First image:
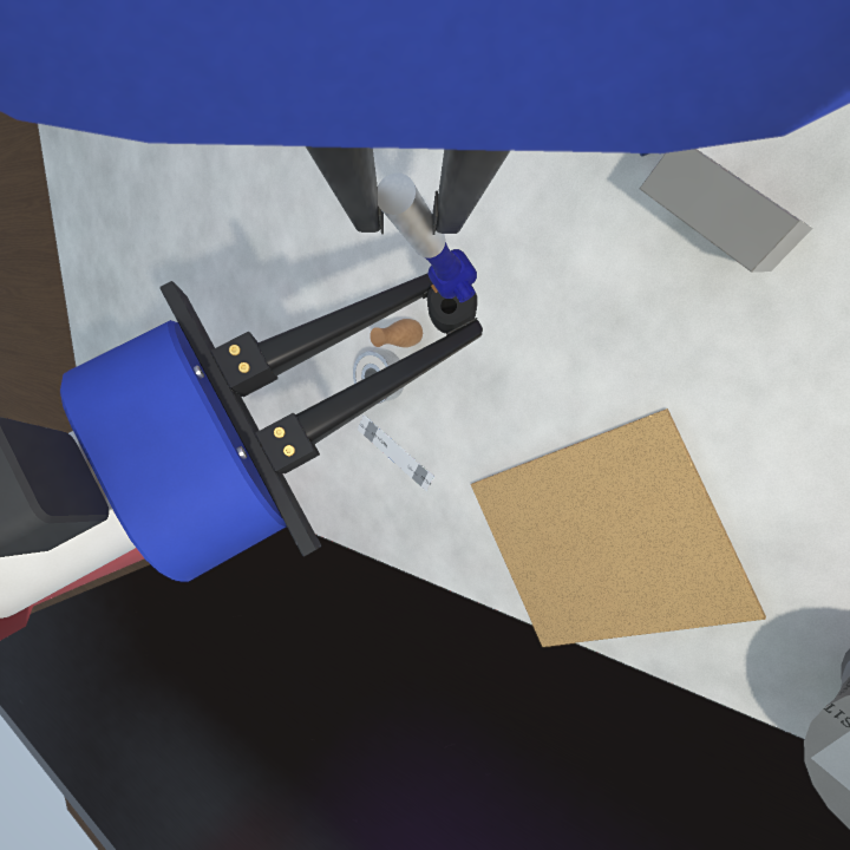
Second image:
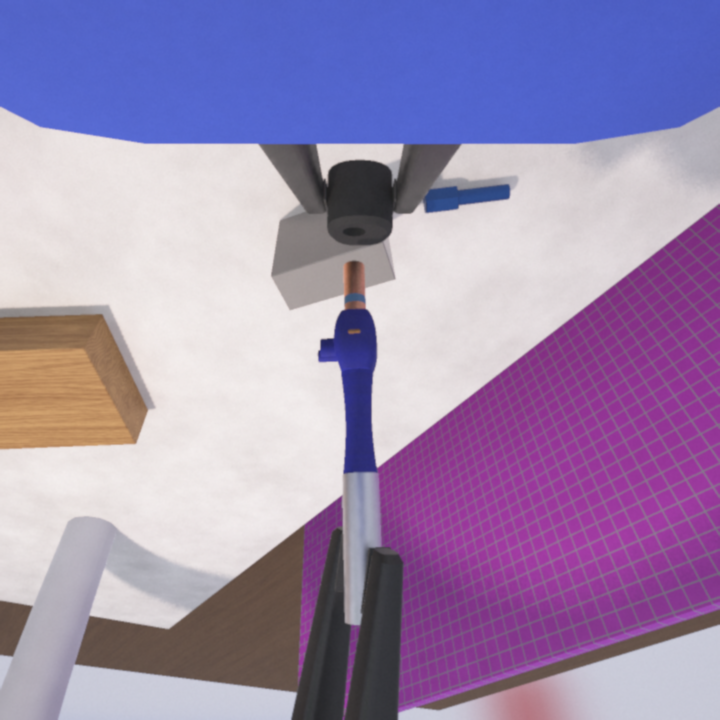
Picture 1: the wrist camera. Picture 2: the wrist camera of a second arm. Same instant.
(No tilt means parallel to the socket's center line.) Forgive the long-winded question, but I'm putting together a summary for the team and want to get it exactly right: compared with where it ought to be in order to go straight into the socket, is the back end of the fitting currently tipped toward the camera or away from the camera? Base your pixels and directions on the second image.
Toward
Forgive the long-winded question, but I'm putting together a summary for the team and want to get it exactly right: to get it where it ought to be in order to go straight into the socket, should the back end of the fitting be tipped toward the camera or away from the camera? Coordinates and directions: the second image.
Away
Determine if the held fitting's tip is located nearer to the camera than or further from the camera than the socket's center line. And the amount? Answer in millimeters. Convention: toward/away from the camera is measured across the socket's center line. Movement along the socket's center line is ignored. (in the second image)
Further, 7.2 mm
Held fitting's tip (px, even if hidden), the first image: (464, 291)
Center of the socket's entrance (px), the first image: (448, 305)
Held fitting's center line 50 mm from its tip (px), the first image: (437, 253)
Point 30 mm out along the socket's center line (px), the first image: (448, 281)
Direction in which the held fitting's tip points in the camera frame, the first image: [0.23, 0.01, 0.97]
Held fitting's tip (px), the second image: (353, 265)
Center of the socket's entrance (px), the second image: (354, 231)
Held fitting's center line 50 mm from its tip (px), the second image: (358, 430)
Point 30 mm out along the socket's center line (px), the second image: (353, 334)
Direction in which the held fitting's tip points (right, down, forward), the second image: [-0.03, -0.95, 0.32]
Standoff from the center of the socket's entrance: 7.7 mm
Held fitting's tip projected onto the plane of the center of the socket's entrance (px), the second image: (353, 241)
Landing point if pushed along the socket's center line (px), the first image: (464, 297)
